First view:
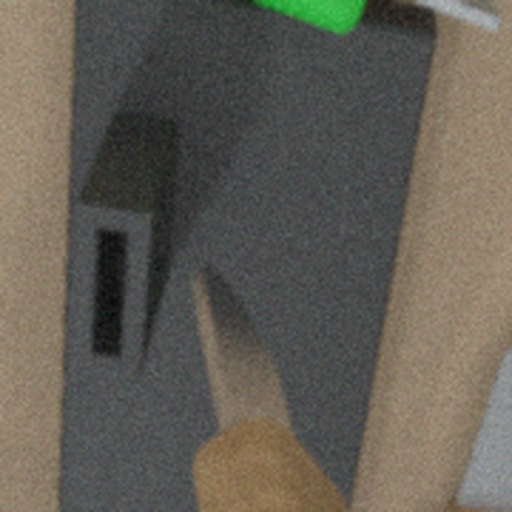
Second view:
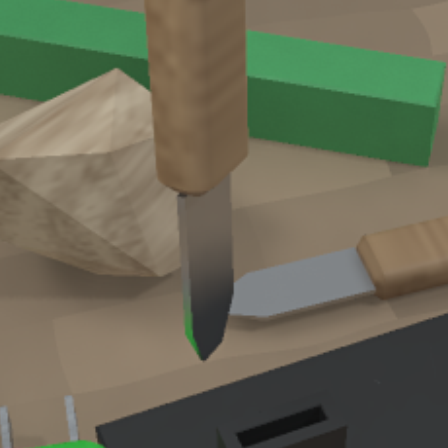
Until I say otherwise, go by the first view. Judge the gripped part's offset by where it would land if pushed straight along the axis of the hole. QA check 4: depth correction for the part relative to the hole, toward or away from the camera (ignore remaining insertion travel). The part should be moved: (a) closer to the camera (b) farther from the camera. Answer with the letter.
b

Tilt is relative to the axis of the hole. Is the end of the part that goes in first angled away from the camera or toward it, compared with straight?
toward

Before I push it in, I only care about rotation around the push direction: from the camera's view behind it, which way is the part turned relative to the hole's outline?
Counterclockwise

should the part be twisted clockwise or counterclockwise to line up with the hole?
clockwise

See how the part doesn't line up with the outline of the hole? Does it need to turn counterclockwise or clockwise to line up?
clockwise

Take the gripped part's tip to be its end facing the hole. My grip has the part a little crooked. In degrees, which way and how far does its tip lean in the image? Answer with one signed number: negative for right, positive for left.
12°

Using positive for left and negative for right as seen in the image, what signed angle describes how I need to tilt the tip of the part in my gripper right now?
-12°

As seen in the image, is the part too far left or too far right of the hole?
Too far right

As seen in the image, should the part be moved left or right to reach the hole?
Left

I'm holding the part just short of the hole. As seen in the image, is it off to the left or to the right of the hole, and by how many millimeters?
To the right, 11.8 mm
